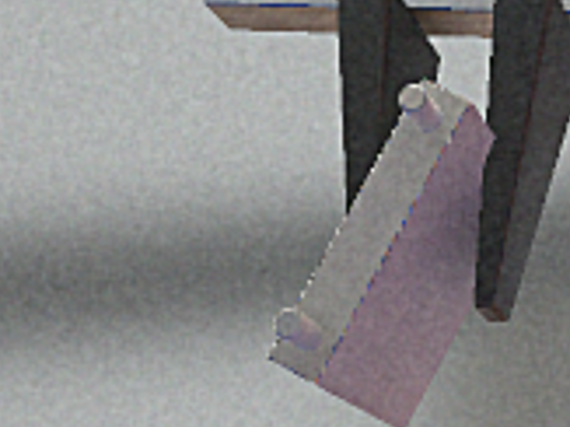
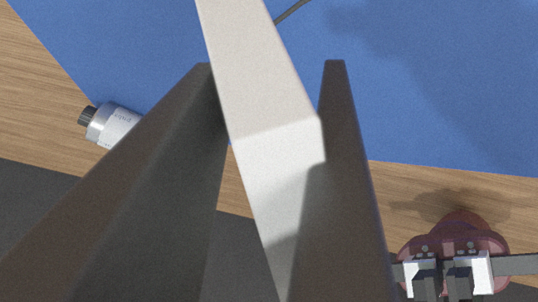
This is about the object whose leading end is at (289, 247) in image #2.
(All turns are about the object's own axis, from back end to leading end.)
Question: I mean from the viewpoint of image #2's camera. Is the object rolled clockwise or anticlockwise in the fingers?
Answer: Anticlockwise
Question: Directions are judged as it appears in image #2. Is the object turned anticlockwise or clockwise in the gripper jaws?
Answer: Anticlockwise
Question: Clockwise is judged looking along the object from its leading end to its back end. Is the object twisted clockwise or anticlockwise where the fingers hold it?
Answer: Clockwise
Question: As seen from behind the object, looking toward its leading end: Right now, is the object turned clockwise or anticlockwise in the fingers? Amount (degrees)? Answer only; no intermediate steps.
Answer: Anticlockwise, 22.0°
